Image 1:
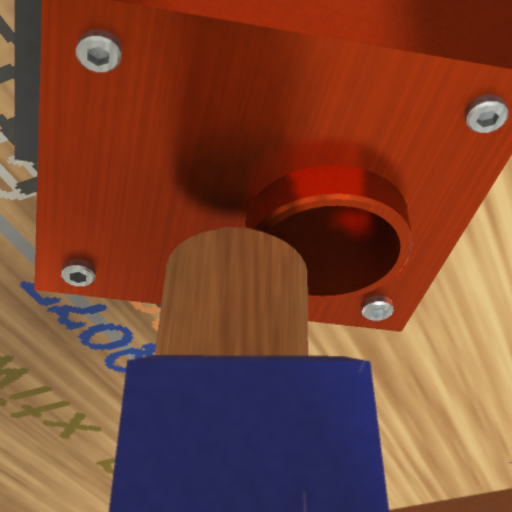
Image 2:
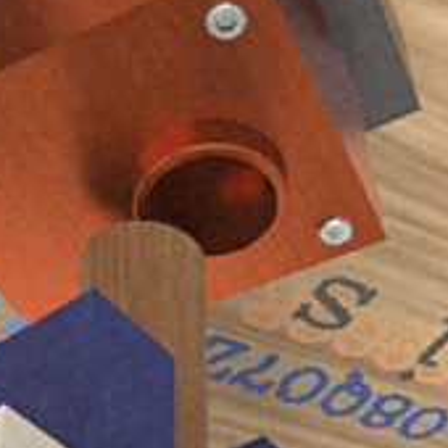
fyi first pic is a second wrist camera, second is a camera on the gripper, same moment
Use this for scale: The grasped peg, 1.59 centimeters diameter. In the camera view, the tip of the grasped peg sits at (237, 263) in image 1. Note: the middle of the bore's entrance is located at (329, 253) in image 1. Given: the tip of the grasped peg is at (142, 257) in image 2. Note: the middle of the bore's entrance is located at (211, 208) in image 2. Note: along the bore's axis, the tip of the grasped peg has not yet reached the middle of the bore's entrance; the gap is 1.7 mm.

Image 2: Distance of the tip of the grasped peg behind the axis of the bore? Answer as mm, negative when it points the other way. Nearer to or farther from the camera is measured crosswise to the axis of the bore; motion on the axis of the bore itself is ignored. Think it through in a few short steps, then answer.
Image 2: tip at (142, 257), bore at (211, 208)
Image 1: tip at (237, 263), bore at (329, 253)
Let g be the gap along the axis, d the offset away from image 2's camera, and s the offset to the right in image 2
s ≈ -8.9 mm
In image 2 it looks 5.1 mm out along the axis: 0.68 g + 0.73 d + 0.03 s = 5.1
In image 1 it looks -10.5 mm across the axis (right is positive): -0.69 d + 0.72 s = -10.5
Solving: g = 1.5 mm, d = 5.9 mm
Answer: 5.9
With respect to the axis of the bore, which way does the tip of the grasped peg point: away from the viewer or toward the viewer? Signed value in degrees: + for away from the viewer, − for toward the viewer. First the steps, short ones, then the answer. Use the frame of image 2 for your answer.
If it were straight, the grasped peg would be seen about 45° from end-on
It's seen about 46° from end-on
Its tail end leans 46 - 45 = 1° away from the viewer, so its tip points toward the viewer
Answer: -1
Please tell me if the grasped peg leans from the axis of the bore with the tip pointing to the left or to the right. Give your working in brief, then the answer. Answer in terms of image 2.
Tip at (142, 257)
10 mm back along its center line: (141, 318)
If it were straight, that would be at (144, 316)
The difference has a component of 3.8 px to the left
At about 8.3 px/mm, that's 3.8 / 8.3 = 0.5 mm
Its tail end leans asin(0.5 / 10) = 3° that way, so its tip points to the right
Answer: right
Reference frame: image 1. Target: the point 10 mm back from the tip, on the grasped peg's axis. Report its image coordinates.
(232, 336)
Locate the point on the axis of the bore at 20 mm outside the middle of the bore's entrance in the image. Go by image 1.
(344, 408)
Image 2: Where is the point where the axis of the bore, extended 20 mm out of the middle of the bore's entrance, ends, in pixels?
(222, 332)
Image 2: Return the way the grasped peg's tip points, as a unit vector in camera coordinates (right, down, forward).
[0.00, -0.84, 0.54]
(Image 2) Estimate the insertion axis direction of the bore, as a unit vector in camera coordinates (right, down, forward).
[-0.05, -0.83, 0.56]
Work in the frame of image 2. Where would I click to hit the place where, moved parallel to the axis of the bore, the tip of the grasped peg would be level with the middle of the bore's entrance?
(142, 247)
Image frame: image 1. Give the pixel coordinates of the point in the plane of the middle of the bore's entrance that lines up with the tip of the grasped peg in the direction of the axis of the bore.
(237, 251)
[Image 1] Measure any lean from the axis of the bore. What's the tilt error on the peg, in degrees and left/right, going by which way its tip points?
3° right
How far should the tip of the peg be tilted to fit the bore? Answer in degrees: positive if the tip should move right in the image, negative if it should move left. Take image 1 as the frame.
-3°
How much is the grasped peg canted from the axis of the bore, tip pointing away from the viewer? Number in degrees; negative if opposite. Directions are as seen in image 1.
1
